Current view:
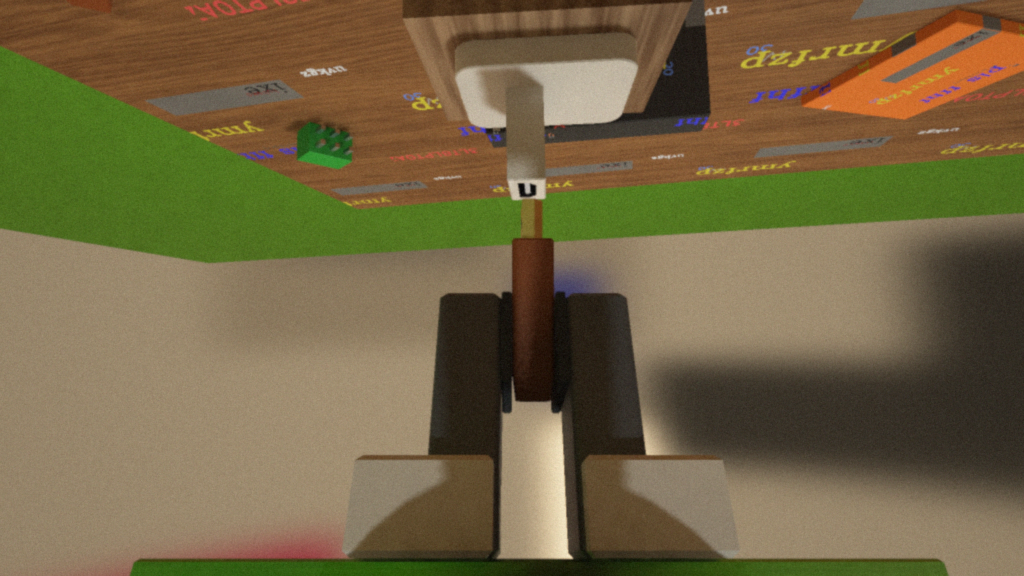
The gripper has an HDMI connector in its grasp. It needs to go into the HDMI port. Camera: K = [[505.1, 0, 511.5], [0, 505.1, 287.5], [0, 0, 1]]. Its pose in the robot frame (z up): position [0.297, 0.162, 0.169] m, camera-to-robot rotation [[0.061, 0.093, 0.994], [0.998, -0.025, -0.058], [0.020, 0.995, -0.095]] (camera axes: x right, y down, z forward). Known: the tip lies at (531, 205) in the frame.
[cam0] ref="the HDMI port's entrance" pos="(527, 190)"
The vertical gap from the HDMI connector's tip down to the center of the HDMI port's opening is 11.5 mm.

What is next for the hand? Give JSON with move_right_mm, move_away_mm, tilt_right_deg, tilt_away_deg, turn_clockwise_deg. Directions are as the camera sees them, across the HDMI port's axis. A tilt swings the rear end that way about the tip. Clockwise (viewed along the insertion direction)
{"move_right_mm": -0.9, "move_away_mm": 27.4, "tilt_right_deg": 1, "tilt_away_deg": -2, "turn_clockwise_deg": -3}

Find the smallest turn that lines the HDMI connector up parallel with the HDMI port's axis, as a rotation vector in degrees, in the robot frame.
[-1, -2, 0]

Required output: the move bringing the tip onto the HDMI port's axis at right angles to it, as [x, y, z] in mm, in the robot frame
[27.3, -1.4, 0.0]

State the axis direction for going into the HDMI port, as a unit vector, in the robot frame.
[0.00, 0.00, -1.00]

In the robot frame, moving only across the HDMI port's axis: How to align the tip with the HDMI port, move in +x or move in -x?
+x

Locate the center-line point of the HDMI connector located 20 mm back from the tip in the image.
(531, 291)

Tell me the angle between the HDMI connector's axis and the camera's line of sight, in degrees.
77.6

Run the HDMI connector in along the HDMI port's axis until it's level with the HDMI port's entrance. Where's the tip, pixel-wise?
(530, 156)

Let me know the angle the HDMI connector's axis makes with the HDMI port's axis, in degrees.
2.6
